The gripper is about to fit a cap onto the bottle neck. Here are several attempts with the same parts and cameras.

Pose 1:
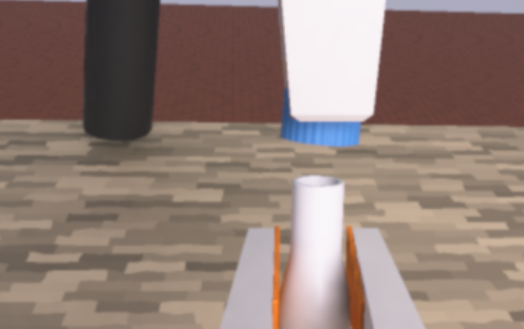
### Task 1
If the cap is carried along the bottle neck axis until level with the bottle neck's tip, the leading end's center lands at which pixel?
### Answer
(318, 178)

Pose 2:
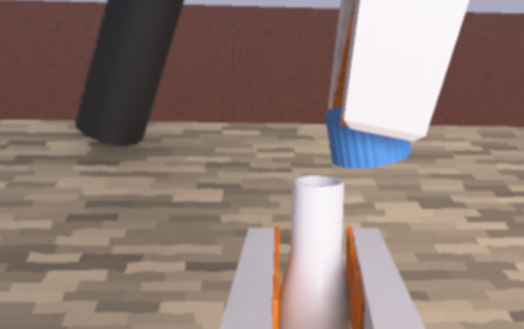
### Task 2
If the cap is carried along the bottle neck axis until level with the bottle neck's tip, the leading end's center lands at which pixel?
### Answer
(370, 182)

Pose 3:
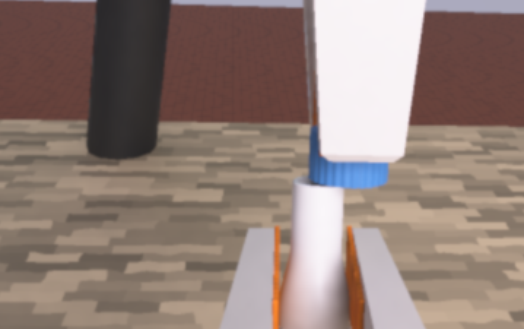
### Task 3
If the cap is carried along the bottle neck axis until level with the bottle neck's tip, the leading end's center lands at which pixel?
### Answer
(347, 181)

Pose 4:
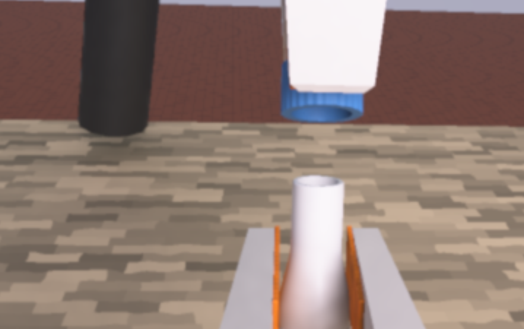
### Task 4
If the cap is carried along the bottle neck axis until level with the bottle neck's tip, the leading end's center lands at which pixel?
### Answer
(319, 184)
